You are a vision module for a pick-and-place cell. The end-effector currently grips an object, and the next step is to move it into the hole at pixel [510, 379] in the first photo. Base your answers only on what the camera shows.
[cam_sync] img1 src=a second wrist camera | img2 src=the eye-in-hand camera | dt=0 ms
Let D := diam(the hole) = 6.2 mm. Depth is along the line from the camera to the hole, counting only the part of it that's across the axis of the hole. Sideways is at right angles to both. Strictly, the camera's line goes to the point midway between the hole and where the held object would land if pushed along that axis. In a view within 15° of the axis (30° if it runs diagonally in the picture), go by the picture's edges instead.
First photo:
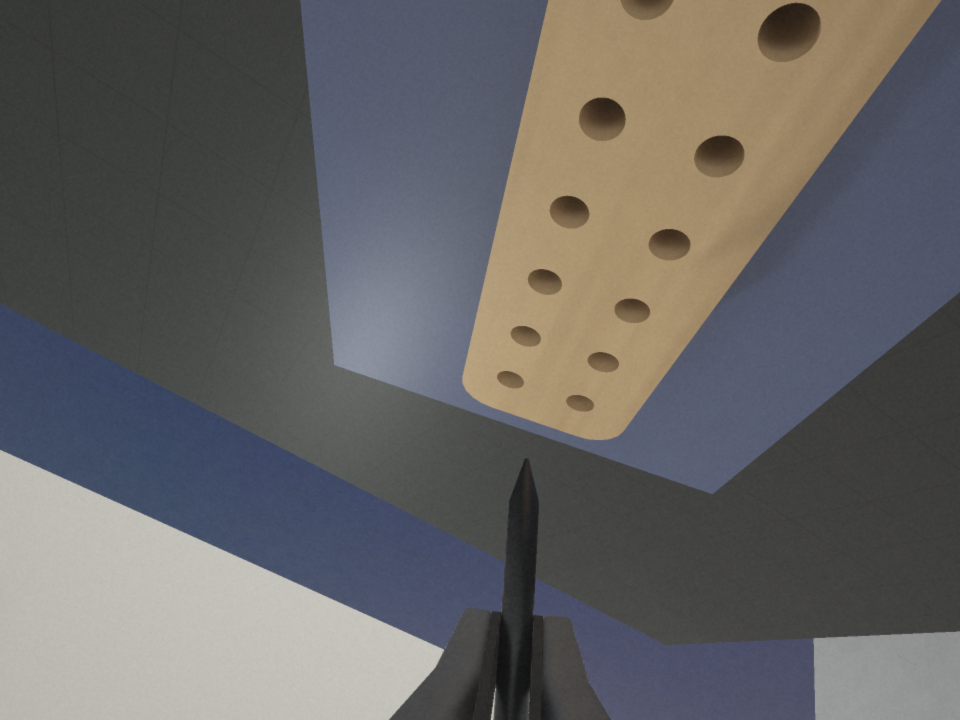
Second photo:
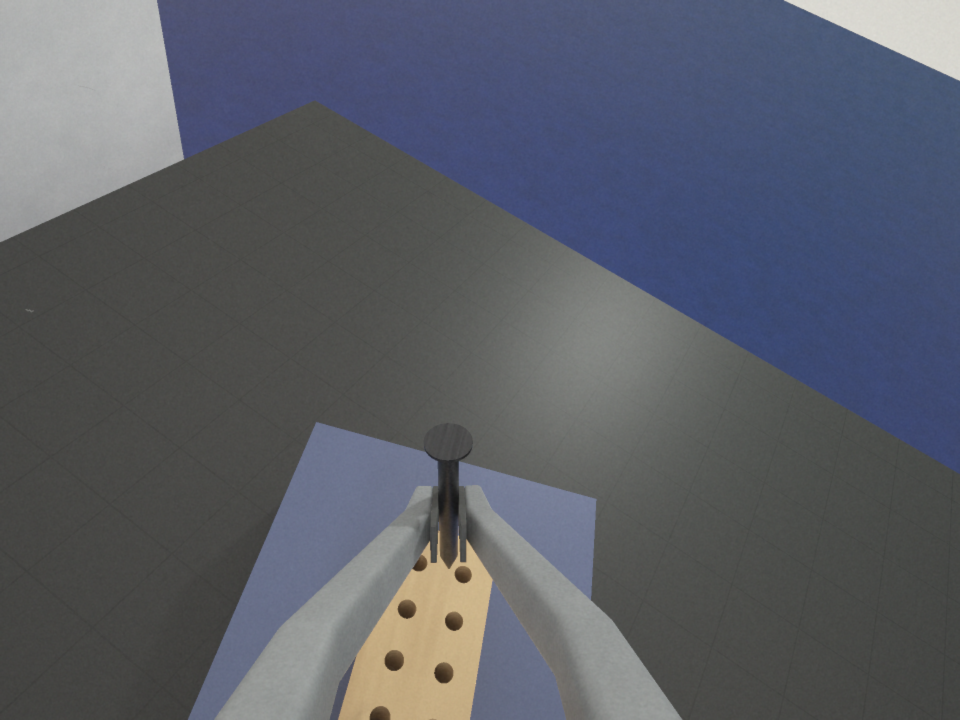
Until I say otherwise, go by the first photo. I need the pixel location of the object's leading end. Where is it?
[526, 458]
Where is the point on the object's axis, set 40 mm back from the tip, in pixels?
[512, 698]
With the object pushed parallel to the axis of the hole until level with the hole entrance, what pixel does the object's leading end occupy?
[551, 371]
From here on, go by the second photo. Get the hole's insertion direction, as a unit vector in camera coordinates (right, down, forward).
[-0.22, 0.61, 0.76]
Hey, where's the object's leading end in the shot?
[448, 567]
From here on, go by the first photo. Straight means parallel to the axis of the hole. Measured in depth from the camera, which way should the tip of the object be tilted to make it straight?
Away from the camera
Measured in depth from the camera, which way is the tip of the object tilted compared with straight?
Toward the camera
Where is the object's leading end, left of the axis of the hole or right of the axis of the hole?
Right
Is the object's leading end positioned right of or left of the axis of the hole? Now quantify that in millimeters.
Right, 7.9 mm
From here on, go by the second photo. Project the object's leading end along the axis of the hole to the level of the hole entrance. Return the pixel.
[437, 590]
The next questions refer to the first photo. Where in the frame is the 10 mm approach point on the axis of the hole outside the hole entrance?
[498, 417]
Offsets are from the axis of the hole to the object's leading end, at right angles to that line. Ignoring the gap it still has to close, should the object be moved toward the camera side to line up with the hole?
No
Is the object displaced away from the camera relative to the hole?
No
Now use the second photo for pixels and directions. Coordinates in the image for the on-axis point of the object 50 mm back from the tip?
[448, 465]
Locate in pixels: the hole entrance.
[463, 574]
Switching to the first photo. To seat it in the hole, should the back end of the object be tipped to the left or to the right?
left
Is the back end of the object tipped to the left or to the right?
right
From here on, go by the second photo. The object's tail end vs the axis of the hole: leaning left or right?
Left
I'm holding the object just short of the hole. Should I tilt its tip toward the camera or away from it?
Away from the camera.
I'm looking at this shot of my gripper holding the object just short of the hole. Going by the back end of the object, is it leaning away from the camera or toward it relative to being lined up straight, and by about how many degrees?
Away from the camera, 3.5°
